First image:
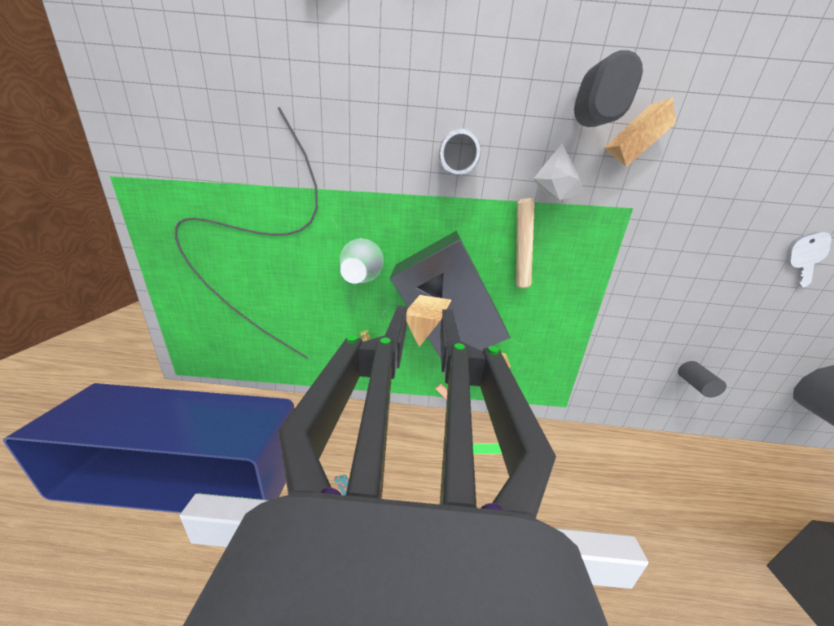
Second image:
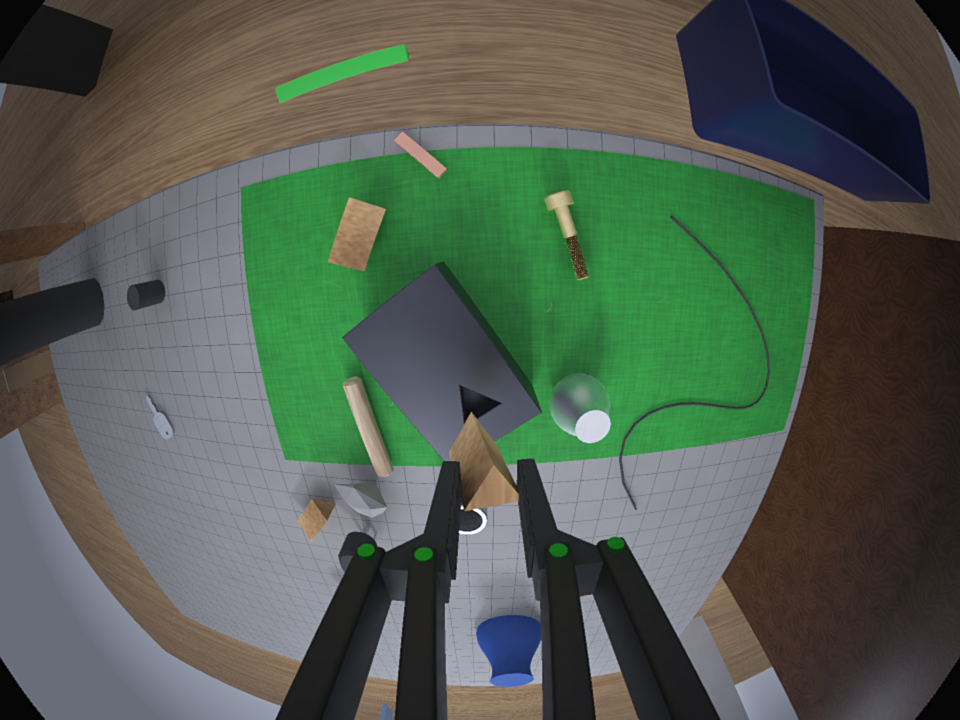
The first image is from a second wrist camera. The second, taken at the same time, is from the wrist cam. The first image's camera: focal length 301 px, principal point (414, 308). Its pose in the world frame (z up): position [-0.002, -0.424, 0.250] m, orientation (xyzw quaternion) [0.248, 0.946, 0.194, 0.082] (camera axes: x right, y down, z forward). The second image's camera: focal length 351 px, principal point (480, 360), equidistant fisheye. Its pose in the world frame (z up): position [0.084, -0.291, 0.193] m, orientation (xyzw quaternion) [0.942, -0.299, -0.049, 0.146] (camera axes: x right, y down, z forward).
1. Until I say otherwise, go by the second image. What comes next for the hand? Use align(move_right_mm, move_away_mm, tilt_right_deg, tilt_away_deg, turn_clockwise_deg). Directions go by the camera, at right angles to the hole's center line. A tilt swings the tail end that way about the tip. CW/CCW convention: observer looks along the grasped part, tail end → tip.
align(0.8, 0.7, -13, -2, -33)
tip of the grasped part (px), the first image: (434, 306)
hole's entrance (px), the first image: (433, 288)
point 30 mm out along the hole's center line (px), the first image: (433, 303)
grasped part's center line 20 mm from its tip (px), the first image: (427, 316)
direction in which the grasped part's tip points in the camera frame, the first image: [0.28, -0.34, 0.90]
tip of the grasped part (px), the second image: (472, 437)
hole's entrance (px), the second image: (475, 405)
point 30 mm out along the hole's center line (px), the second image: (474, 434)
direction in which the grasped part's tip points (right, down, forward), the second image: [-0.22, -0.34, 0.92]
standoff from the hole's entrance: 34 mm
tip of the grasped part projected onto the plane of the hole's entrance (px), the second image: (474, 404)
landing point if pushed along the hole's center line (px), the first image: (434, 289)
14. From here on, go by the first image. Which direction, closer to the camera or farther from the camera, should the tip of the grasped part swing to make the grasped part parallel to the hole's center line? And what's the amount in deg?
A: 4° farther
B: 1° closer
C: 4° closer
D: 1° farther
C
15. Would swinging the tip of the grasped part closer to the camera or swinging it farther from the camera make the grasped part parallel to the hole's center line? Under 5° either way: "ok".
ok
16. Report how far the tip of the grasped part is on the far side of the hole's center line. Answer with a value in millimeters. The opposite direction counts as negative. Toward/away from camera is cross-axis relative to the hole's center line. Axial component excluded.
1
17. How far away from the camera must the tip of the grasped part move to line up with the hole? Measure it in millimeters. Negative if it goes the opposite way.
-1
